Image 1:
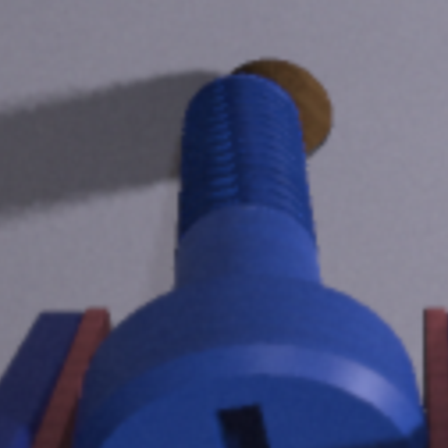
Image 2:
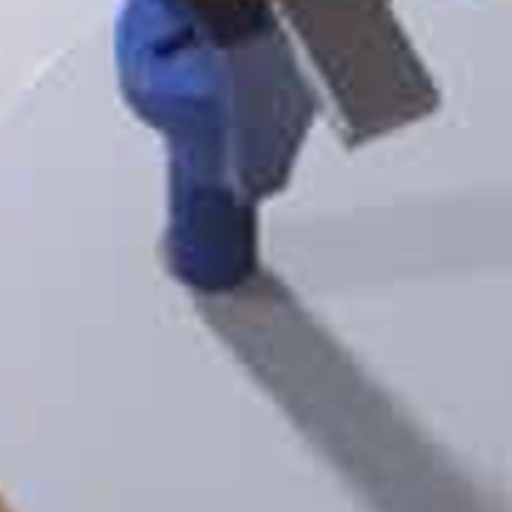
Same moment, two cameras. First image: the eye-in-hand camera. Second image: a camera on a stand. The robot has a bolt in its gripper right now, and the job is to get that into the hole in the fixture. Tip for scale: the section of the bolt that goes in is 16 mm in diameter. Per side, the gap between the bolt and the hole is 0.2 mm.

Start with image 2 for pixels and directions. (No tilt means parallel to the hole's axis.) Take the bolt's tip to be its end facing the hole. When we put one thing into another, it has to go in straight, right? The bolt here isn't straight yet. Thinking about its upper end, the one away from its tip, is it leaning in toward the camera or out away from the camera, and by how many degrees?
Out away from the camera, 7 degrees.
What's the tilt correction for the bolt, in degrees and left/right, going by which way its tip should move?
4° left
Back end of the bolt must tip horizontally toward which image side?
Right
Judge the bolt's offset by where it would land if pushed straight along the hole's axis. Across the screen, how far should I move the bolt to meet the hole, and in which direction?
2.0 mm to the left
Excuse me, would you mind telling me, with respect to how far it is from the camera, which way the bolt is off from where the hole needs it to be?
Too near the camera
